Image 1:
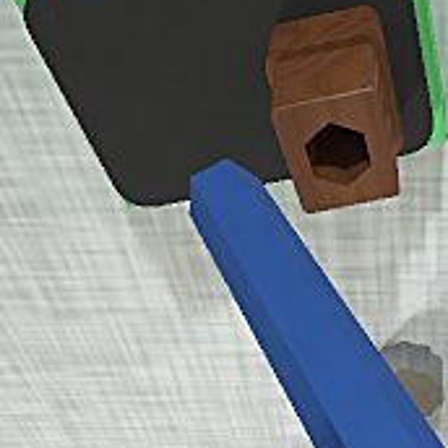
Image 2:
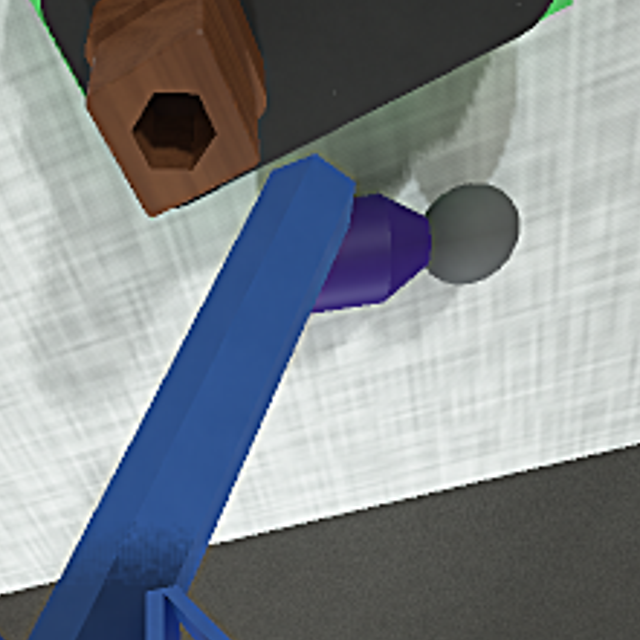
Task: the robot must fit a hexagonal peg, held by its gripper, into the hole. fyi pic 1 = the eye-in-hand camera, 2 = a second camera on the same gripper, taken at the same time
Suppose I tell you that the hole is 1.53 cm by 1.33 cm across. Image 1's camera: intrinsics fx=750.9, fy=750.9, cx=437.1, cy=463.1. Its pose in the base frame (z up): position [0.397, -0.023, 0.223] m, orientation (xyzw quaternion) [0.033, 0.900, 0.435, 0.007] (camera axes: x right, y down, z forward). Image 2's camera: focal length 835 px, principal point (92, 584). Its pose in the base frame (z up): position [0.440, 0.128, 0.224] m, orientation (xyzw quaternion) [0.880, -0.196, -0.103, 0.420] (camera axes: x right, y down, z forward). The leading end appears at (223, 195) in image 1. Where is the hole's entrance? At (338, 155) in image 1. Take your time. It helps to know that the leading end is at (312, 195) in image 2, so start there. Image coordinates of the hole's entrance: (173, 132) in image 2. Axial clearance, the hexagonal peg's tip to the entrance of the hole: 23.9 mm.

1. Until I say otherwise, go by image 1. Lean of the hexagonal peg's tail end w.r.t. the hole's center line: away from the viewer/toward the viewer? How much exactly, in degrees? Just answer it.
Toward, 6°

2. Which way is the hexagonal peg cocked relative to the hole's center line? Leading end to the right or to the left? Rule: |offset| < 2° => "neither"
Left
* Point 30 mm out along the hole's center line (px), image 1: (340, 234)
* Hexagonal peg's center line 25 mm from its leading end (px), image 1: (264, 262)
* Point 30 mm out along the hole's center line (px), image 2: (168, 224)
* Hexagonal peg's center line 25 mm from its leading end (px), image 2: (260, 303)
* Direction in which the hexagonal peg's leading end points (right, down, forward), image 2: [0.41, -0.82, 0.40]
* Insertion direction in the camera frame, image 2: [0.09, -0.80, 0.59]
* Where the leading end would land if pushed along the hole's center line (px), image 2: (303, 123)
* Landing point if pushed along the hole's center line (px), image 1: (232, 133)
